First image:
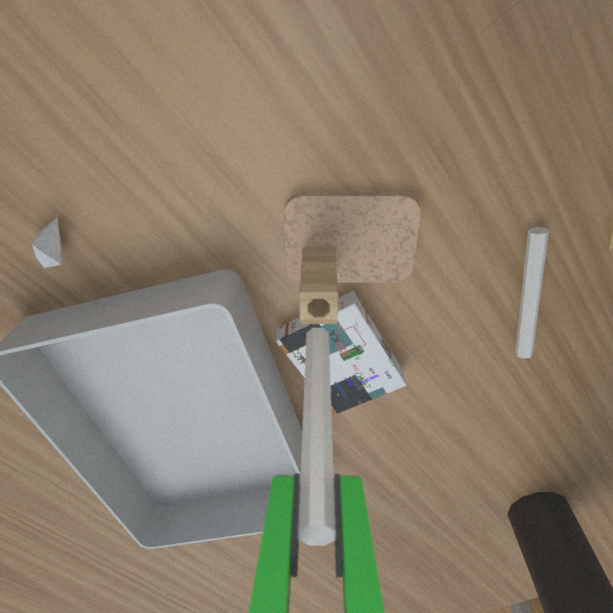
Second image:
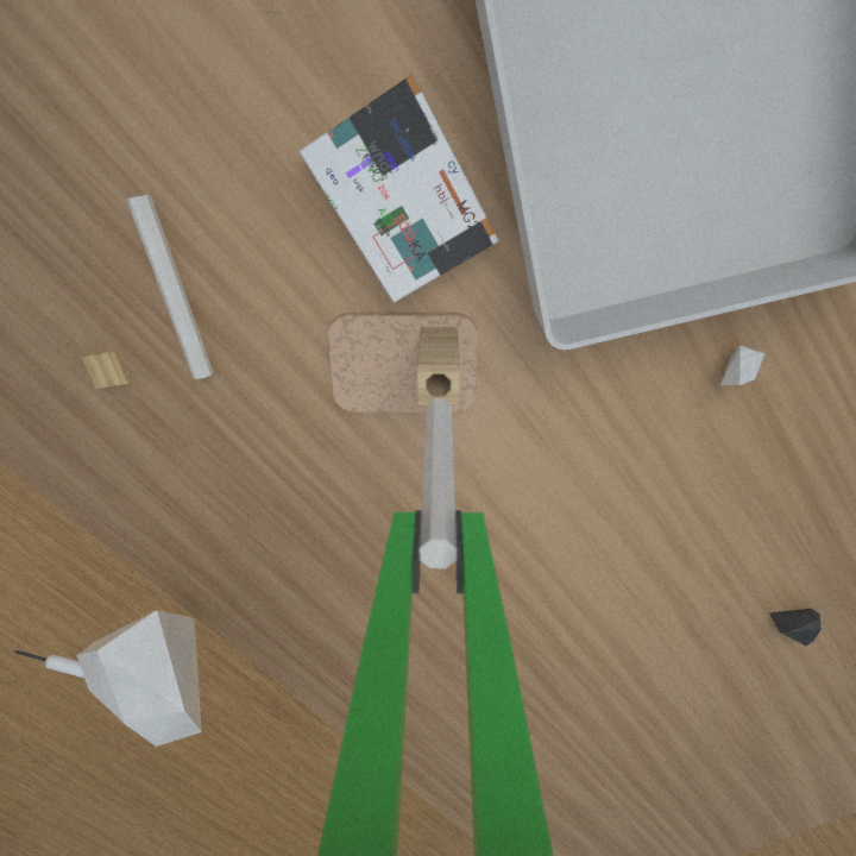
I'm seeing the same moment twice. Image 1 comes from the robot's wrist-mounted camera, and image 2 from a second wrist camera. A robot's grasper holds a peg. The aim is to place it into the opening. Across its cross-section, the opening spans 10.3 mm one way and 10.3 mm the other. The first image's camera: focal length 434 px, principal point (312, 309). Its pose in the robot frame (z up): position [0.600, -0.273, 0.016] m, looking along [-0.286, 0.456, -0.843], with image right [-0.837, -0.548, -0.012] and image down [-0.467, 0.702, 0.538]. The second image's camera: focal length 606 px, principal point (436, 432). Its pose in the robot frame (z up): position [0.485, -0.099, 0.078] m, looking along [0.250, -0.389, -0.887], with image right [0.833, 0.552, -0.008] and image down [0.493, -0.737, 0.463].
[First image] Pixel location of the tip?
(317, 336)

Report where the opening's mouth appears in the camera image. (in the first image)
(318, 308)

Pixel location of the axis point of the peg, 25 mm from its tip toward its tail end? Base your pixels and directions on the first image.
(317, 376)

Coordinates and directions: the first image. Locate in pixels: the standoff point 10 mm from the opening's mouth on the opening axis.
(318, 320)

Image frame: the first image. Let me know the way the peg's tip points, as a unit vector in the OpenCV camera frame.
[0.01, -0.54, 0.84]

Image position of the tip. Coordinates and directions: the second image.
(439, 410)

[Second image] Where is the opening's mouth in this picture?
(438, 385)

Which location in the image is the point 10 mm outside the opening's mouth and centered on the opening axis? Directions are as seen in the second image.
(438, 395)

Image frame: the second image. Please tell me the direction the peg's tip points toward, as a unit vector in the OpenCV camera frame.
[0.01, -0.46, 0.89]

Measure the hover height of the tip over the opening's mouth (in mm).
22.8

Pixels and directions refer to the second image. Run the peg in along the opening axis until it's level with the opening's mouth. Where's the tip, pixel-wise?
(439, 386)

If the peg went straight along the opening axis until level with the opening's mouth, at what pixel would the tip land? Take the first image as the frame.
(317, 307)
